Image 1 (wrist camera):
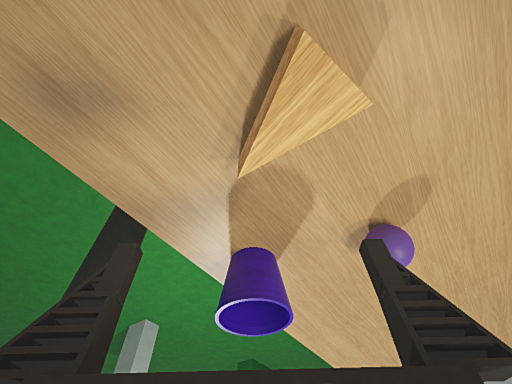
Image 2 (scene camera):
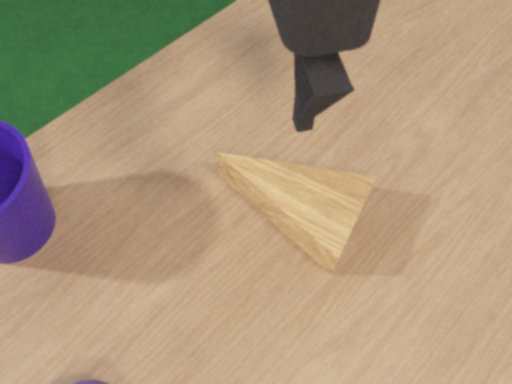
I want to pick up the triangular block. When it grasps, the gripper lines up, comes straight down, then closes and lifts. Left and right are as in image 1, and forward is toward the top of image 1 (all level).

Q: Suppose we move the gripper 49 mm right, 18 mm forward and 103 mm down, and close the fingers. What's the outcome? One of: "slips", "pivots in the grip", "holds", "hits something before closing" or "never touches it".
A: holds

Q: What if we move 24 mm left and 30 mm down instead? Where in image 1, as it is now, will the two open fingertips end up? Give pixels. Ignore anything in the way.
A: [111, 201] and [293, 199]

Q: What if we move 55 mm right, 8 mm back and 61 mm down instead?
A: [265, 176] and [412, 174]

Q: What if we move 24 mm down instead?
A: [156, 209] and [344, 207]
